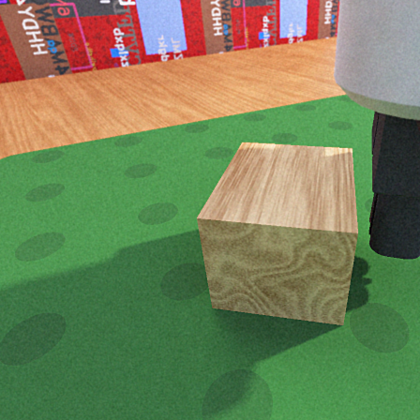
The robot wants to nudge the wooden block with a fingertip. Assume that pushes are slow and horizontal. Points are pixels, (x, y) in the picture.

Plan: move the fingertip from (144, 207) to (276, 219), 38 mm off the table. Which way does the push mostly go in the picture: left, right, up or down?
right

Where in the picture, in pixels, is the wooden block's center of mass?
(286, 222)

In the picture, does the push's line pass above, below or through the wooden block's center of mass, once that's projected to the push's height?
Below it

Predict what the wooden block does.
It slides, and turns counterclockwise by about 30° (seen from above).
